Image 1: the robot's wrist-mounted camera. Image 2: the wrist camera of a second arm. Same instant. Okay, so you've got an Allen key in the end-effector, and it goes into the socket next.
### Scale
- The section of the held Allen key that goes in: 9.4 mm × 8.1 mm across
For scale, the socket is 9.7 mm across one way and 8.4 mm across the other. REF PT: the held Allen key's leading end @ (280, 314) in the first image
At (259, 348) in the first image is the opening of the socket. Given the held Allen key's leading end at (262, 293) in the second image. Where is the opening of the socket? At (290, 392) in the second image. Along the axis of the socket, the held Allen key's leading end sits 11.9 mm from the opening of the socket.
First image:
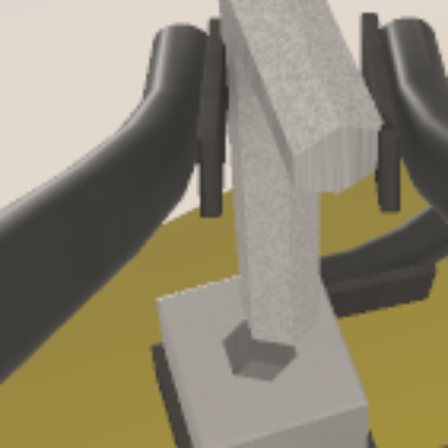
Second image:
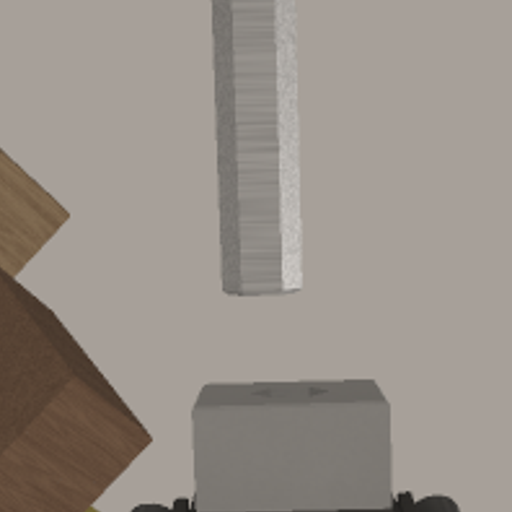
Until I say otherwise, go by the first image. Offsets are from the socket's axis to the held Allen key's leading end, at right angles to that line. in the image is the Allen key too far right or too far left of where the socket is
too far right
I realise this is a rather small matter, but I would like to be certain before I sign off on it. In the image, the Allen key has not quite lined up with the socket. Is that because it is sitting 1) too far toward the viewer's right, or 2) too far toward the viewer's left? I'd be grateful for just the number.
1
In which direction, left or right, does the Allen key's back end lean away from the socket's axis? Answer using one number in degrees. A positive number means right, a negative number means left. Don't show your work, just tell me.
0
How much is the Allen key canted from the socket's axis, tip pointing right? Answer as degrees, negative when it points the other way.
0
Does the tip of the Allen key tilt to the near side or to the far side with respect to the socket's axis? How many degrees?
0 degrees
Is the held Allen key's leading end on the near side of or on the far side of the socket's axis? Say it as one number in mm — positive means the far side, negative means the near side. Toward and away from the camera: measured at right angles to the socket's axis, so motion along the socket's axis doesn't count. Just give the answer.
-2.3
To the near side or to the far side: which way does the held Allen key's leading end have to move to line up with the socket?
Far side
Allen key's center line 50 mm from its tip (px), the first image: (269, 38)
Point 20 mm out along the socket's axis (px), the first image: (254, 261)
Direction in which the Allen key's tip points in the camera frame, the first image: [0.01, 0.66, 0.75]
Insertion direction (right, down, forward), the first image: [0.01, 0.66, 0.75]
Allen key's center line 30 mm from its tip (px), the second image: (254, 21)
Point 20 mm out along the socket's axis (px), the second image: (285, 221)
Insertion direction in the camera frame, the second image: [0.03, 0.98, 0.21]
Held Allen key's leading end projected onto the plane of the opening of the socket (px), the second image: (265, 395)
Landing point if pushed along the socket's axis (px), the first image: (282, 364)
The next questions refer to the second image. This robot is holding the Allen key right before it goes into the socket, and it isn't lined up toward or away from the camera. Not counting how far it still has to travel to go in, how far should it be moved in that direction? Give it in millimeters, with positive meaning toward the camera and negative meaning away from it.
-2.0 mm
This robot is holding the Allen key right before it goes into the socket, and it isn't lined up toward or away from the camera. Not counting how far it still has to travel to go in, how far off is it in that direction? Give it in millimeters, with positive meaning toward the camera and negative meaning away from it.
+2.0 mm
